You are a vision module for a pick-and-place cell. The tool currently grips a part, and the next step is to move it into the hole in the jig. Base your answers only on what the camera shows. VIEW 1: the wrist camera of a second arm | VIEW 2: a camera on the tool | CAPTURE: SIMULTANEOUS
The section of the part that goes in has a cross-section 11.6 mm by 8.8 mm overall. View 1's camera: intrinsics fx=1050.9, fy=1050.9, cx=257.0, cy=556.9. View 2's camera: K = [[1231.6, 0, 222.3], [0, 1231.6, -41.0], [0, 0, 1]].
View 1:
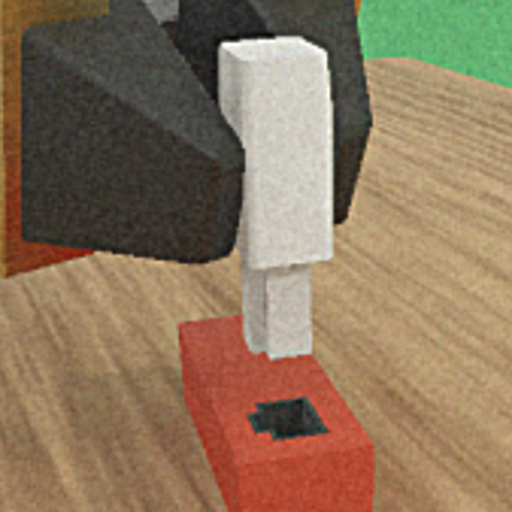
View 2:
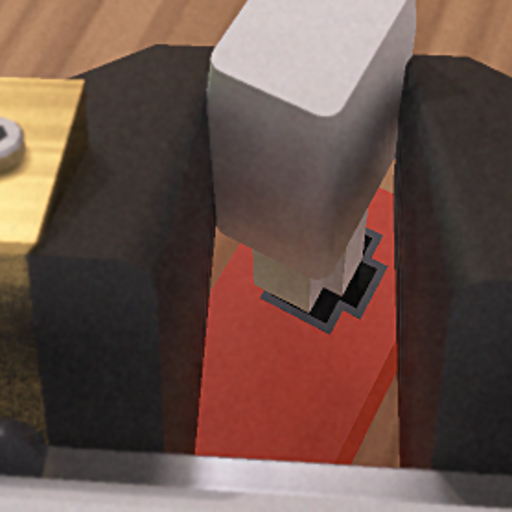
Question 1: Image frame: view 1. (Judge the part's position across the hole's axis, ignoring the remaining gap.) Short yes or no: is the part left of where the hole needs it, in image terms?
Yes
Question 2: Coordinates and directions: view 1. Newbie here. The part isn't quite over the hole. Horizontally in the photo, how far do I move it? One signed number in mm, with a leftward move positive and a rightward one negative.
-1.0 mm
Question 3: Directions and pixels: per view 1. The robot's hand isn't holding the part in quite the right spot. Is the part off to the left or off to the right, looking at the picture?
It's off to the left.
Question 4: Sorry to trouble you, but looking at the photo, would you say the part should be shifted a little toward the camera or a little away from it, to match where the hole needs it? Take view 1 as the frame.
toward
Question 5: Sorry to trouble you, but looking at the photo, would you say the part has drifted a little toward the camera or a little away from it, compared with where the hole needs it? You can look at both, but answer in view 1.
away
